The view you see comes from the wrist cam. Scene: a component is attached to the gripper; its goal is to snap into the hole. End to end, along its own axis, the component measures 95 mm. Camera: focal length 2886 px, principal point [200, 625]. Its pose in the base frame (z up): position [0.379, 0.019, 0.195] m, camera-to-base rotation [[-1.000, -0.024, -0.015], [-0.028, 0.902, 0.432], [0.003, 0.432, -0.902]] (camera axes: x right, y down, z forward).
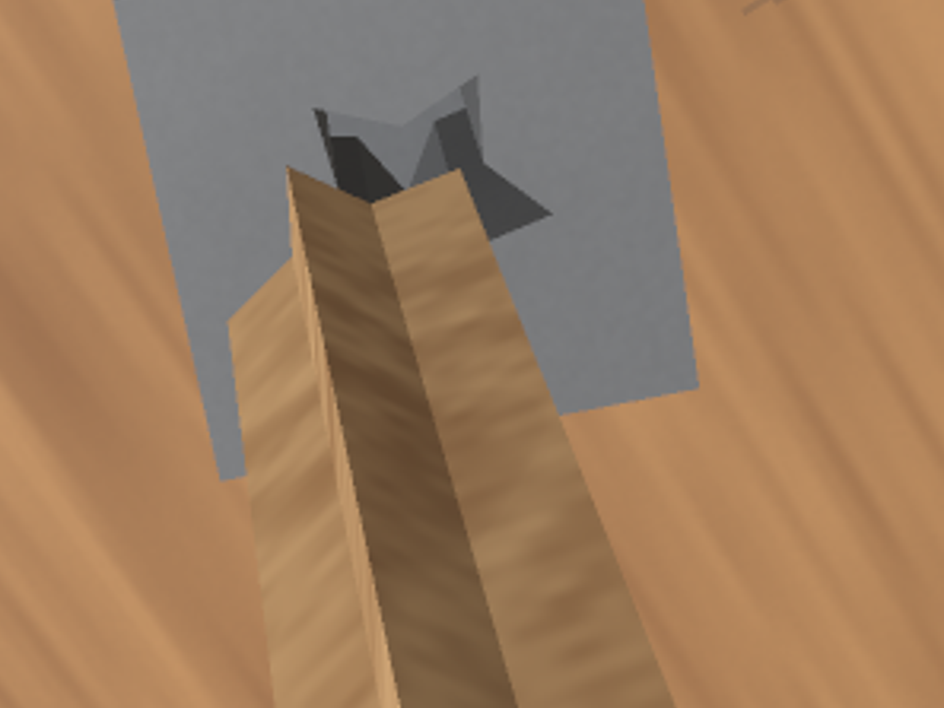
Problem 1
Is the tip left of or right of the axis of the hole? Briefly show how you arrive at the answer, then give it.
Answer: Tip at [366, 281], hole at [415, 199]
Gap along the axis ≈ 12.5 mm
Pushed straight in, it lands at [355, 211]
Its miss has a component of 61.0 px left
Scale that way ≈ 17.13 px/mm
Offset = 61.0 / 17.13 = 3.6 mm
Answer: Left
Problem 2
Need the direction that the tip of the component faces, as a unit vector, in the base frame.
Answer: [0.03, 0.01, -1.00]
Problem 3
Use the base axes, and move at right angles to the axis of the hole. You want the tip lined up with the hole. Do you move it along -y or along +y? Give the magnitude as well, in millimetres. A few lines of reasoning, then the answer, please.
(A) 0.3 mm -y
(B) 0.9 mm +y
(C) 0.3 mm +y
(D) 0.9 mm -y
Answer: Move right ≈ 3.6 mm, along [-0.97, -0.25, 0.00]
Move farther from the camera ≈ 0.0 mm, along [-0.25, 0.97, 0.00]
y: 3.6 × -0.25 + 0.0 × 0.97 = -0.9 mm
Answer: D
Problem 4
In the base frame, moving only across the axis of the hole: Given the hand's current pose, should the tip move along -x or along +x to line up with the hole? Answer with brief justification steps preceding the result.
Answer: Move right ≈ 3.6 mm, along [-0.97, -0.25, 0.00]
Move farther from the camera ≈ 0.0 mm, along [-0.25, 0.97, 0.00]
x: 3.6 × -0.97 + 0.0 × -0.25 = -3.5 mm
Answer: -x
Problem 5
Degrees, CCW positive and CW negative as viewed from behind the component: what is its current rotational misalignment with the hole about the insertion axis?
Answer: -13°
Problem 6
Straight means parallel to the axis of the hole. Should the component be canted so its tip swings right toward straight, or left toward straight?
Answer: Right
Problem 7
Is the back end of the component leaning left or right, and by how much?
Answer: Right, 2°
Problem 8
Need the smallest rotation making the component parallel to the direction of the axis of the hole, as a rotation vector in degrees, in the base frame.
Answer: [0, 2, 0]
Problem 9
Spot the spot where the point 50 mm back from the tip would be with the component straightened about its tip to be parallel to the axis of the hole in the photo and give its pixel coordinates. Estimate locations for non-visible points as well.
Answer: [437, 695]
